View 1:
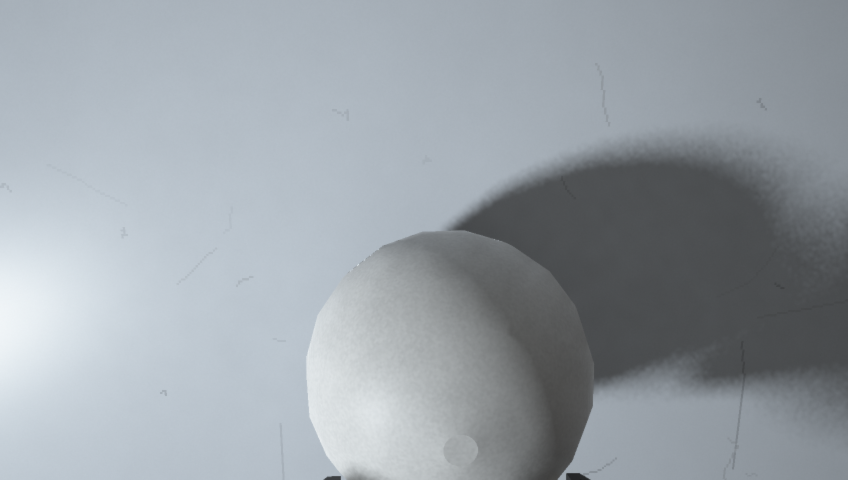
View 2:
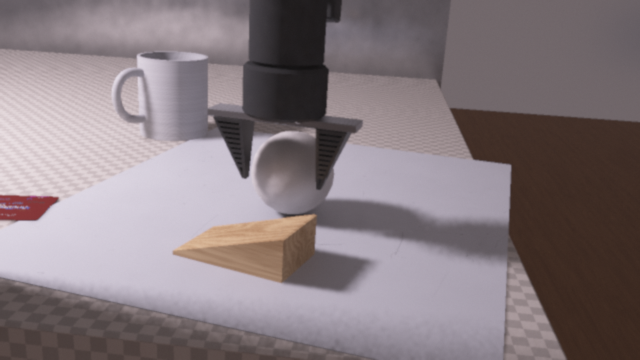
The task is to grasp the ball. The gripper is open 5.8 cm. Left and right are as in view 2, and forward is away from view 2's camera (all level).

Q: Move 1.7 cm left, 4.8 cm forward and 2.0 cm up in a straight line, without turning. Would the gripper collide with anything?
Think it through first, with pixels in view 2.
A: Path of the gripper's tip: (281, 182) to (266, 141)
Height above the table: 3.5 cm to 5.5 cm
After 0.9 cm, a finger hits the ball at (315, 179).
Answer: Yes
